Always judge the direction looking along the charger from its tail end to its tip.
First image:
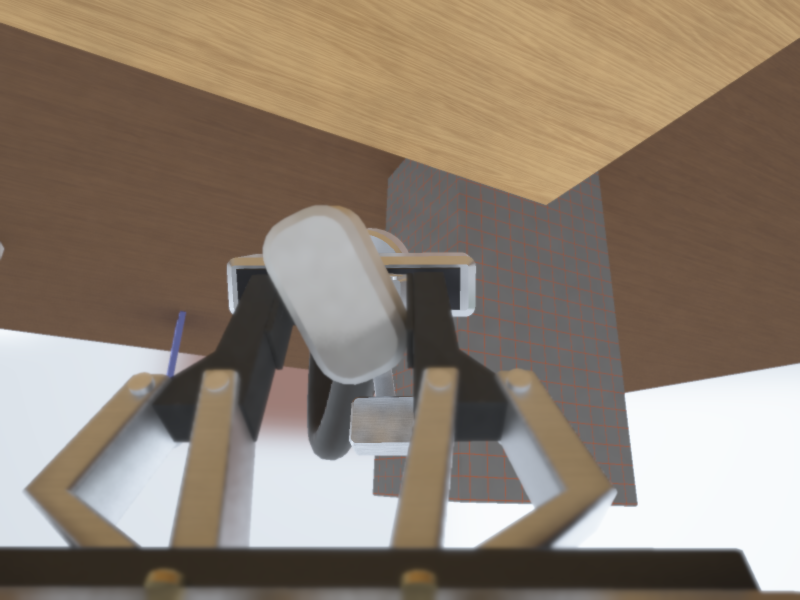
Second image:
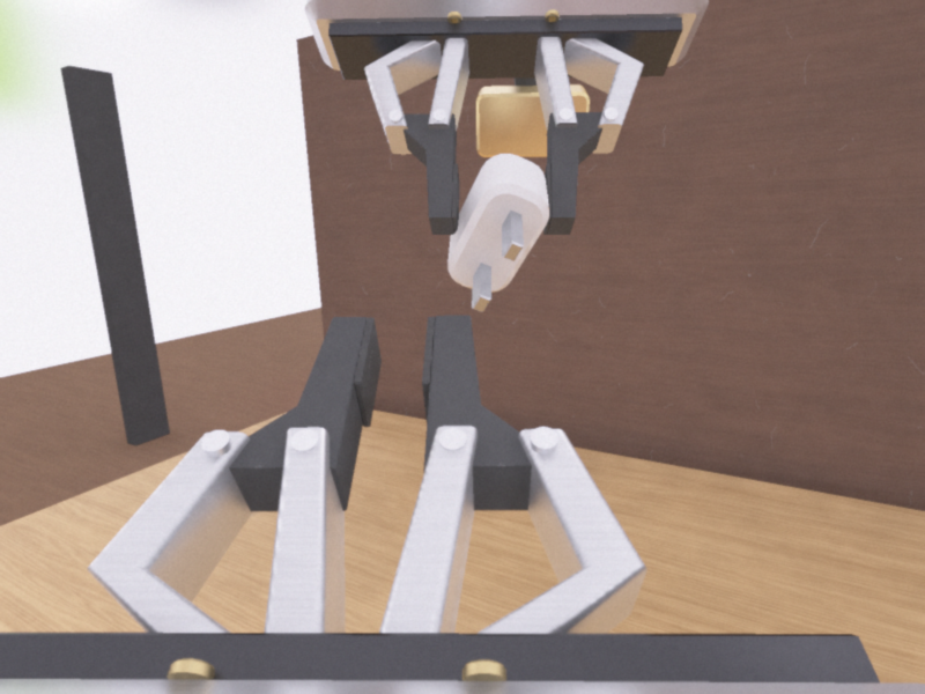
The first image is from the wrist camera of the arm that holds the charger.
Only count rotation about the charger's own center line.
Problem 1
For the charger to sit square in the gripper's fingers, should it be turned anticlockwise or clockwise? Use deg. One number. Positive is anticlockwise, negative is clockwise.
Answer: -25

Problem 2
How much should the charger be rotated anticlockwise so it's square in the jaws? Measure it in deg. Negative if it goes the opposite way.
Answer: -25
